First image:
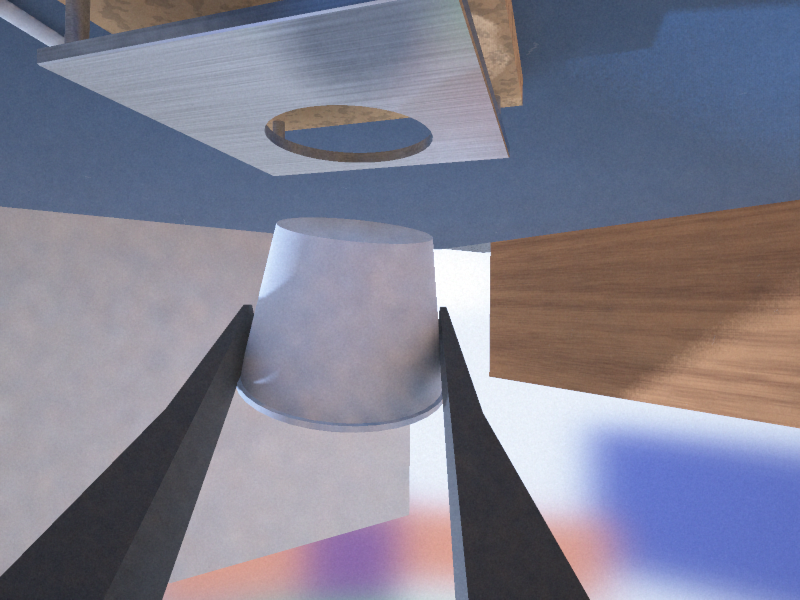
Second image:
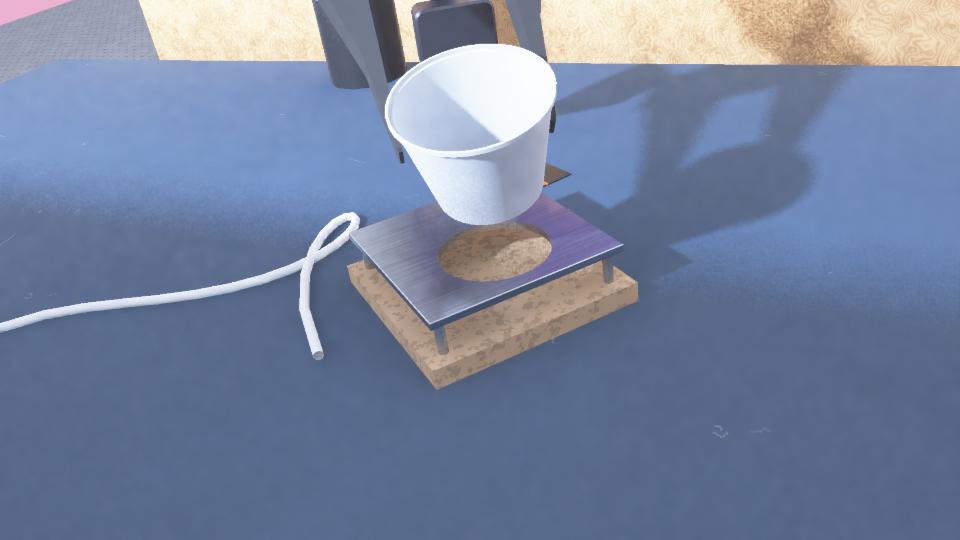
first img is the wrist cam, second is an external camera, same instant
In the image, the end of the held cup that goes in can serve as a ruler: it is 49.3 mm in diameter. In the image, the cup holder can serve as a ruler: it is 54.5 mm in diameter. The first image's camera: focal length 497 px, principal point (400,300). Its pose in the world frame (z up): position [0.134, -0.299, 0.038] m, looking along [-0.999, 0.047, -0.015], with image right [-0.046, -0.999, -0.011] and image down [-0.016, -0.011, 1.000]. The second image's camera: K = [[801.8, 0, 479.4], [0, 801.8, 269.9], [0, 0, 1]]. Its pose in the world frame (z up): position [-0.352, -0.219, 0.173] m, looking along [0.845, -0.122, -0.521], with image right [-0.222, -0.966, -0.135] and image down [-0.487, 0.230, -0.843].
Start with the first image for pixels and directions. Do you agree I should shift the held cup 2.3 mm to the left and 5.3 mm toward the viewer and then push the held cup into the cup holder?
No. That move goes the wrong way. Swing the held cup's rear end 4 degrees to the right and 17 degrees toward the viewer, pivoting on its leading end. Move the held cup 2.3 mm to the left and 5.3 mm away from the viewer. Then push it straight in.
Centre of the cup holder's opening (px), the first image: (350,138)
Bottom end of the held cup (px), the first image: (356,229)
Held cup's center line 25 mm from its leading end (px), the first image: (349,304)
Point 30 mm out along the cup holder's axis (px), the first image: (348,229)
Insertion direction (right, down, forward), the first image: [0.01, -1.00, 0.02]
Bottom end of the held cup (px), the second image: (489,186)
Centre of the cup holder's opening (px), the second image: (494,249)
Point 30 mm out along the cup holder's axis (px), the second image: (486,193)
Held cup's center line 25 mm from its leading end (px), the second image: (480,144)
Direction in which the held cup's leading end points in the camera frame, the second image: [0.17, 0.65, 0.74]
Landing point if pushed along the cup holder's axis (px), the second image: (498,243)
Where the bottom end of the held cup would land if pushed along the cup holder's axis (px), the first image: (357,133)
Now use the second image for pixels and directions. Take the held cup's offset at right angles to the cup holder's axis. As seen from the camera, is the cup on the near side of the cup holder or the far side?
far
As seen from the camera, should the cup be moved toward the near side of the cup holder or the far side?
near
